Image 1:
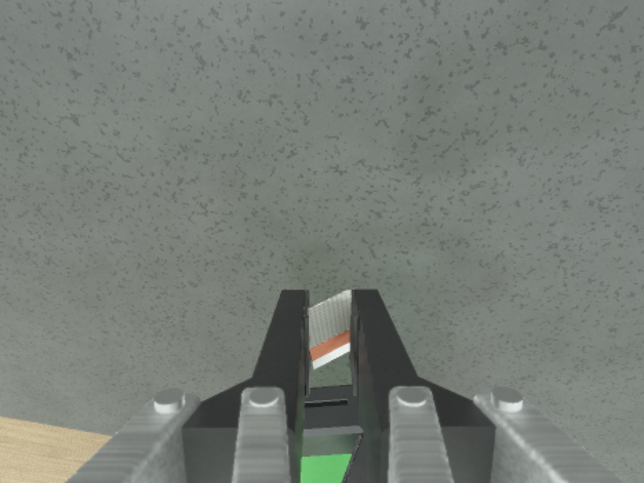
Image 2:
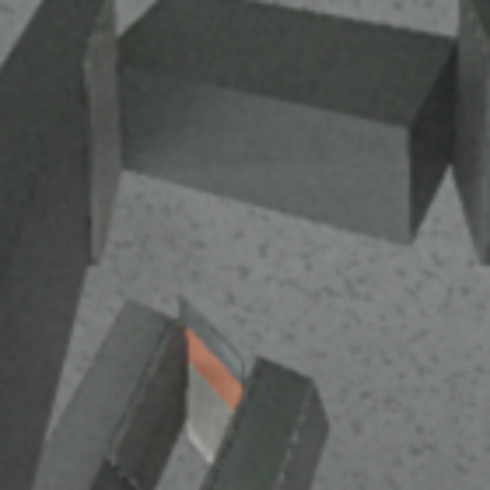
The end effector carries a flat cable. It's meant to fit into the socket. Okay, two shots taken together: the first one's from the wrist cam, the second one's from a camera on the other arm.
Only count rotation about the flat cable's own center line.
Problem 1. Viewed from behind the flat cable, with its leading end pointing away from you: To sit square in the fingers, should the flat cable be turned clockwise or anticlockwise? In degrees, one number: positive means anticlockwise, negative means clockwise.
-27.3
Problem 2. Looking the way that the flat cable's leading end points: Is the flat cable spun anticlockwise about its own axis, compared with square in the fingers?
yes
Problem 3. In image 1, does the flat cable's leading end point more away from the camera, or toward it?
away
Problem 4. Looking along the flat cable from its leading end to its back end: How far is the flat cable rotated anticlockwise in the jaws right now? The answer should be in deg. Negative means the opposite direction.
-27.3
